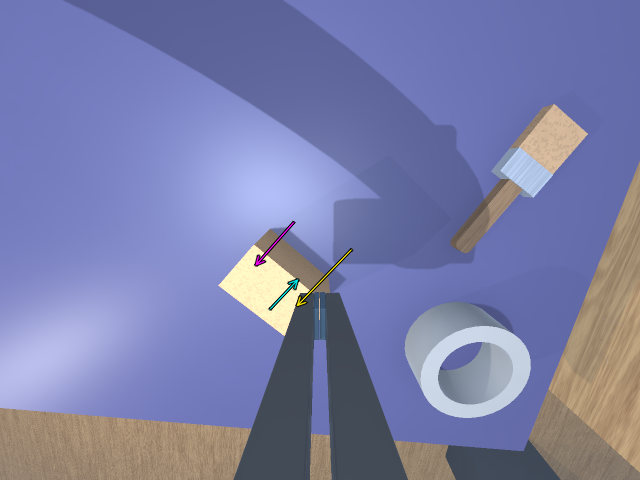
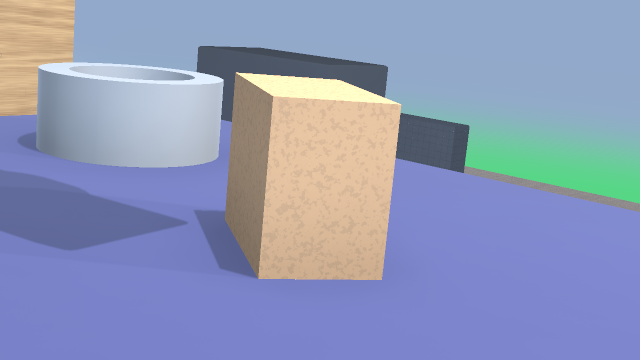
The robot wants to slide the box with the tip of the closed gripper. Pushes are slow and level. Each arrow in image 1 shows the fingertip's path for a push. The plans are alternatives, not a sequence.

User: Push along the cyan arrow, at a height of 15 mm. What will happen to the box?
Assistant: It slides, and turns counterclockwise by about 40° (seen from above).

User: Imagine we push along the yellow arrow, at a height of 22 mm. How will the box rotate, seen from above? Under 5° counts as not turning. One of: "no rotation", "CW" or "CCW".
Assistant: CW

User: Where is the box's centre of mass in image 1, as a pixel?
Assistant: (281, 281)
